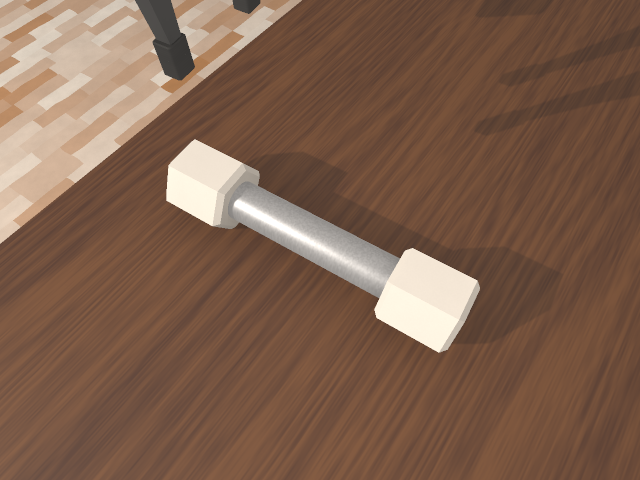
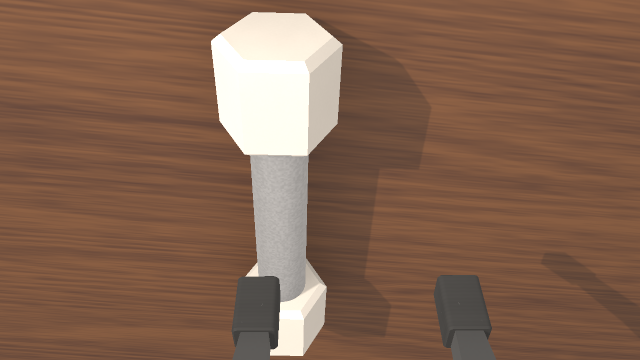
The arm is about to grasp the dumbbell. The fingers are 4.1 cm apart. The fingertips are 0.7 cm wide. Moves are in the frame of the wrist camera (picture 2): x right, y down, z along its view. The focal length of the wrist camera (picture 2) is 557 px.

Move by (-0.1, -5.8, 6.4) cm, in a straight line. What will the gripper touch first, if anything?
The dumbbell

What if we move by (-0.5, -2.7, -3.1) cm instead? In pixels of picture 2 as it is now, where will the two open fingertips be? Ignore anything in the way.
(247, 183) and (443, 181)

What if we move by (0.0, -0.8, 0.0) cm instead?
(280, 255) and (435, 254)

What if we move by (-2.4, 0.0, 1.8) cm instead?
(202, 274) and (340, 273)
